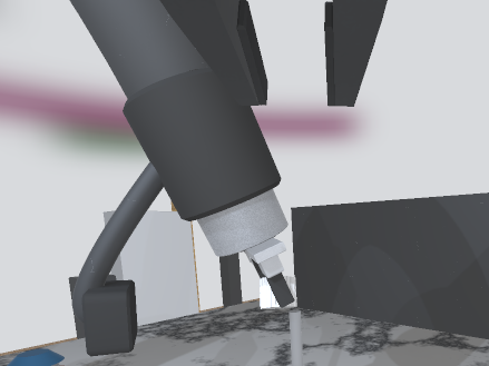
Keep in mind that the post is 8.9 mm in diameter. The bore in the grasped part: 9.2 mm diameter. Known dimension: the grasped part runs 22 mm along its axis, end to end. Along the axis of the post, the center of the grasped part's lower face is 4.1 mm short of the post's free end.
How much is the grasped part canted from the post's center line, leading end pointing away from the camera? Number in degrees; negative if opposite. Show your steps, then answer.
If it were straight, the grasped part would be seen about 78° from end-on
It's seen about 93° from end-on
Its top leans 93 - 78 = 15° further from the camera, so its leading end points nearer to the camera
So: -15
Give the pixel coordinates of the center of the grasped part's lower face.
(278, 307)
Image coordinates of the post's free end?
(294, 311)
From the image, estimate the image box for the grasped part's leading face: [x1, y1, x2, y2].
[261, 306, 295, 309]
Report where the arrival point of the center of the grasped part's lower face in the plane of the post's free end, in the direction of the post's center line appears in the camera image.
(279, 313)
